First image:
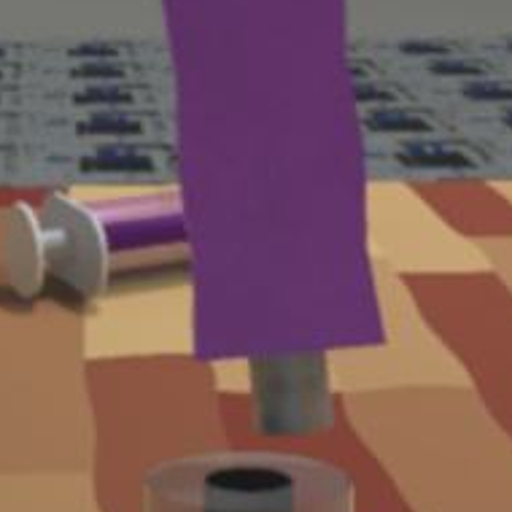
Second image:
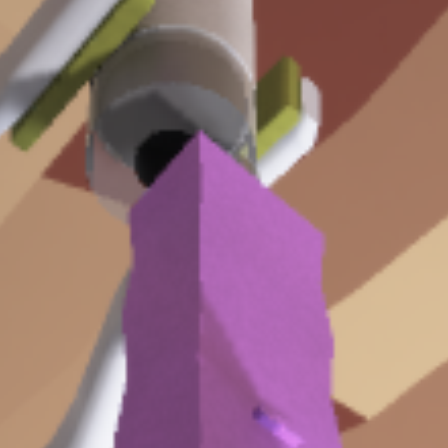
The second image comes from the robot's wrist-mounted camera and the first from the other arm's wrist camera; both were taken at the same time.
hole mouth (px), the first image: [248, 479]
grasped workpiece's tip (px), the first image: [294, 428]
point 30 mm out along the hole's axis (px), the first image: [248, 113]
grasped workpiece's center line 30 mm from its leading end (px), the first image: [258, 77]
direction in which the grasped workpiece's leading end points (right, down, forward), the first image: [0.09, 0.99, -0.13]
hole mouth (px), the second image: [170, 162]
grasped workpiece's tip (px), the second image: [225, 184]
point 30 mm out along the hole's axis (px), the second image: [165, 392]
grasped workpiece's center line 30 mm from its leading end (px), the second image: [229, 381]
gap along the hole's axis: 3.3 mm
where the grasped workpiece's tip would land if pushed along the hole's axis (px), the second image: [225, 162]
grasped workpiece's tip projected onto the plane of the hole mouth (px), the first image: [294, 467]

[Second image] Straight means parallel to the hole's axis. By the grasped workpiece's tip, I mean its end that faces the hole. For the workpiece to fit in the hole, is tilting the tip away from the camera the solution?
No
